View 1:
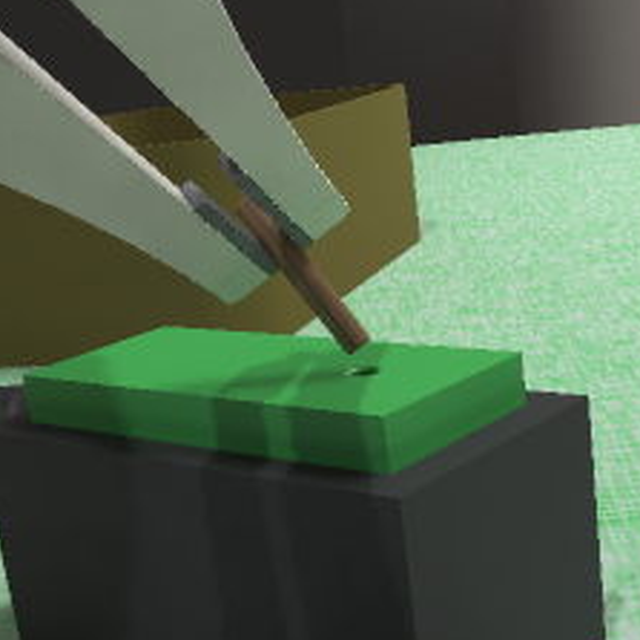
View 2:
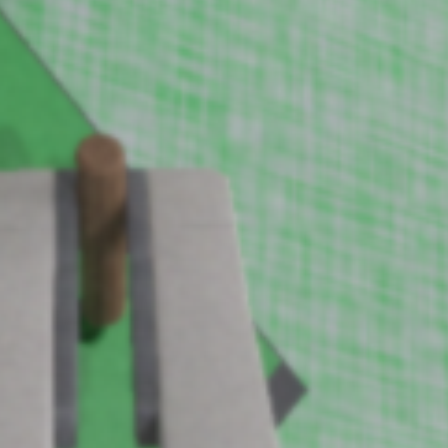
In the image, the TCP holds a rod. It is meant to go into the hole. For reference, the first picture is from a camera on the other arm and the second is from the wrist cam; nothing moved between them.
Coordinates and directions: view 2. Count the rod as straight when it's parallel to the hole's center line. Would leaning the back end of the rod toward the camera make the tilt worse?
Yes
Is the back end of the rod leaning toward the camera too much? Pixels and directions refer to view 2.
Yes
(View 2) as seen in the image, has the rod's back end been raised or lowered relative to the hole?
it's been raised.
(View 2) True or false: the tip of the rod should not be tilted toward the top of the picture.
False
